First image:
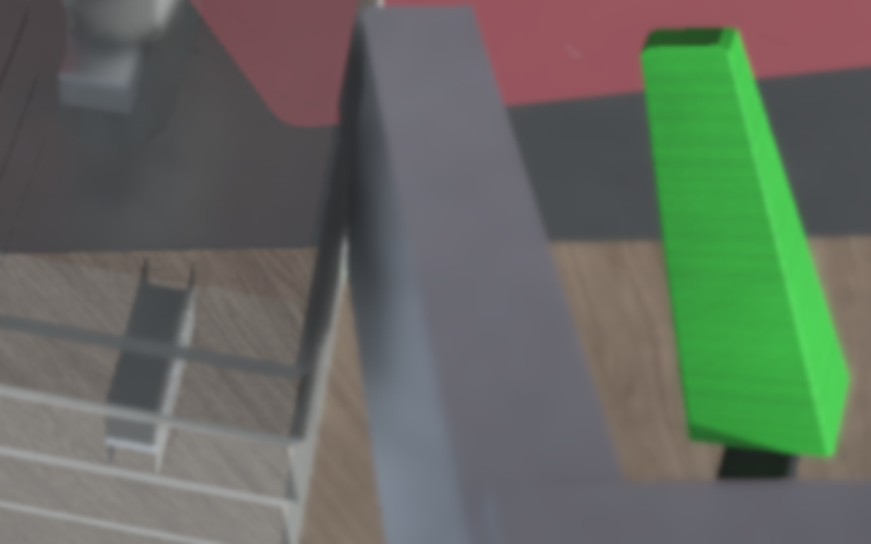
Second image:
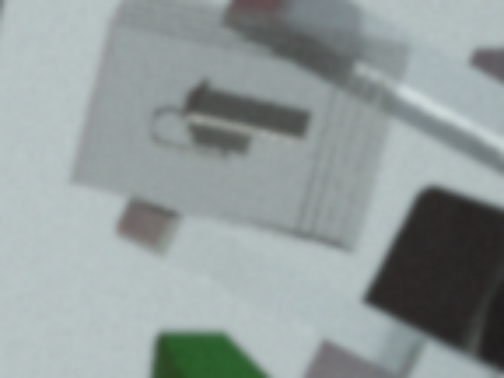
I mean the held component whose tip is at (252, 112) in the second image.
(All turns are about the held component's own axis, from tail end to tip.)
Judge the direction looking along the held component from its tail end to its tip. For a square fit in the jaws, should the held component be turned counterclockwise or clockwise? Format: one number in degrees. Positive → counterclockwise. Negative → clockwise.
12

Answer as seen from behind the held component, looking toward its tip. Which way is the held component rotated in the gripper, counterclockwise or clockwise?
Clockwise

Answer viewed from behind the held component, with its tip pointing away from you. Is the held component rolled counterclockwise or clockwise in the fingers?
Clockwise

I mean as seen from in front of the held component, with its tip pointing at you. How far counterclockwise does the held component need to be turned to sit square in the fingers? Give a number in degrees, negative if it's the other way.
-12
